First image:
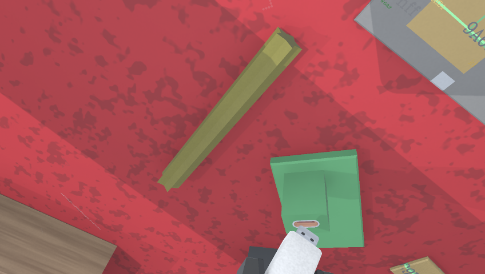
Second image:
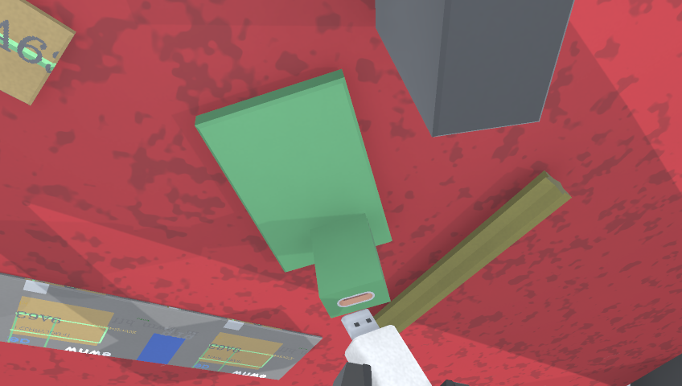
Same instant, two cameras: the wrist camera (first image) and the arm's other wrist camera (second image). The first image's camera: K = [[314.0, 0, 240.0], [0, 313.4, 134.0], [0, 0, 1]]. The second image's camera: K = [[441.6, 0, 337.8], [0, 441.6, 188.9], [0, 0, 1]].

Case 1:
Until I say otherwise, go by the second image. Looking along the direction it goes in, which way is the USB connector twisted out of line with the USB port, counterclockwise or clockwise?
It's twisted 34° clockwise out of line.
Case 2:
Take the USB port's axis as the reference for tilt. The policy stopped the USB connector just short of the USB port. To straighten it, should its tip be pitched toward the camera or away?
Its tip should be pitched away from the camera.
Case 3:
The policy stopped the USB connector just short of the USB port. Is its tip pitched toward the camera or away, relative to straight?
Its tip is pitched toward the camera.
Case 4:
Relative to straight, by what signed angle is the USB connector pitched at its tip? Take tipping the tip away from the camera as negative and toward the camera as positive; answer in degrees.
+10°
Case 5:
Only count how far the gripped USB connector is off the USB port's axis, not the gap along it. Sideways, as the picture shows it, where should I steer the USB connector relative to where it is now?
Further right
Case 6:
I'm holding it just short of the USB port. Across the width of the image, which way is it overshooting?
To the left.
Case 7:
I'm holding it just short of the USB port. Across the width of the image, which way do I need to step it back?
To the right.
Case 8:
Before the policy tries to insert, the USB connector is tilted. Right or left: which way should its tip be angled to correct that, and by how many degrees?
Right, 19 degrees
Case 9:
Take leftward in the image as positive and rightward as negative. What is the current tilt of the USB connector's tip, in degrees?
19°
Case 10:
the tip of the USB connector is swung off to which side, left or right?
left
